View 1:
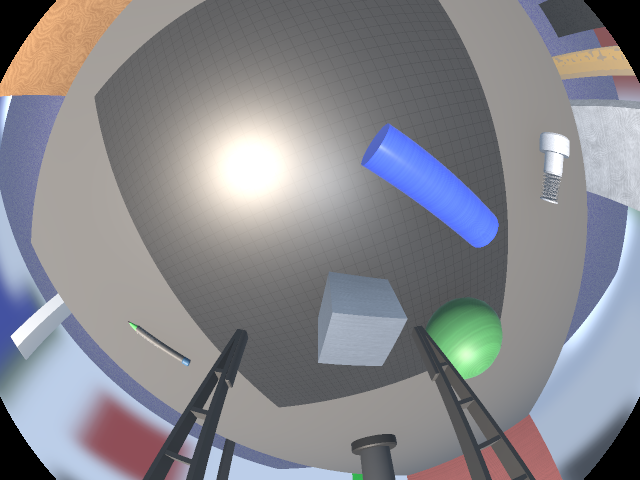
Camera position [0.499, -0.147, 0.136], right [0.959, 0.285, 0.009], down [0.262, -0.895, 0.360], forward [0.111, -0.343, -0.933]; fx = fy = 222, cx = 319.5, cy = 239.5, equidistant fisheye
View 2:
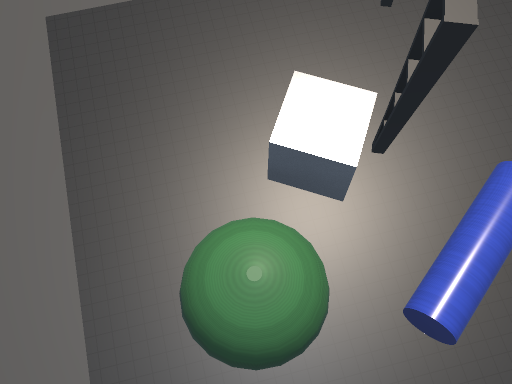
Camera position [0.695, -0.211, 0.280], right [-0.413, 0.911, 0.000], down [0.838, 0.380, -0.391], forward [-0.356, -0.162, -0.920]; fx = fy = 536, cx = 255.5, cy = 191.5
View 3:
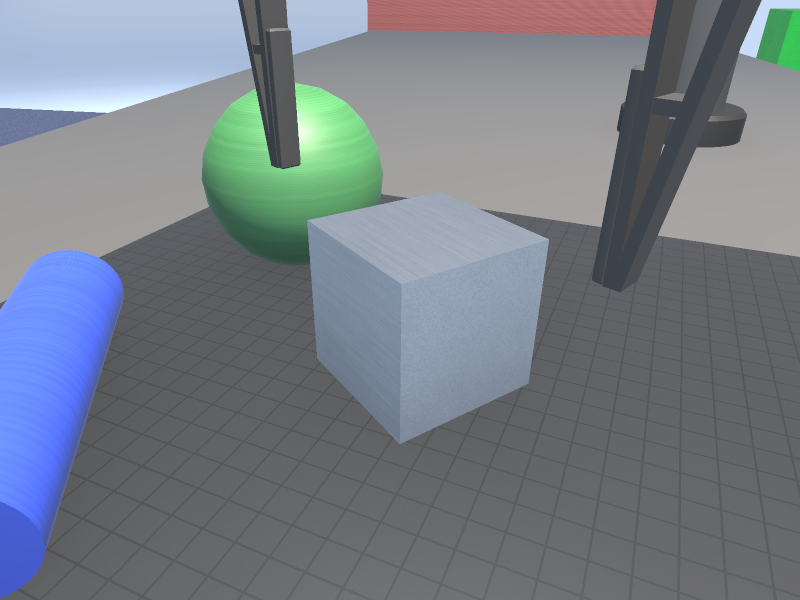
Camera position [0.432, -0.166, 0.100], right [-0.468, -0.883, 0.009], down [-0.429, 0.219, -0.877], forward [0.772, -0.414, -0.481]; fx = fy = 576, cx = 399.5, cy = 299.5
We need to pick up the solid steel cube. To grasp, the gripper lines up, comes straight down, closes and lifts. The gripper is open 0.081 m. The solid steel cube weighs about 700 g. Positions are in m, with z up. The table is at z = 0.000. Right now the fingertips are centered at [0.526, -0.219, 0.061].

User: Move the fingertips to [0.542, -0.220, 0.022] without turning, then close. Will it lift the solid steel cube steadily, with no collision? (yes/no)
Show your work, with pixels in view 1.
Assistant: Open fingertips: [287, 296] and [410, 293]
Their height above the table: 0.022 m
Way in: clear.
The fingers overlap it by 0.023 m from their tips.
Width at the pads: 0.044 m
Once gripped, the pads press on it head-on.
Weight: about 700 g
Center of mass: [355, 319], 0.021 m horizontally from the middle of where it's gripped
The pads can hold that.
Answer: yes

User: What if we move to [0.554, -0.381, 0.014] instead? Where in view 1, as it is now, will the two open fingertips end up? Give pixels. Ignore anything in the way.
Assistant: [270, 400] and [343, 402]

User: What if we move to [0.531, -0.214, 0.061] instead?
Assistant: [257, 329] and [423, 324]

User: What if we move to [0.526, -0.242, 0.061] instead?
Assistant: [244, 359] and [391, 358]

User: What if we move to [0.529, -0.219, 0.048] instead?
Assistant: [258, 317] and [407, 314]
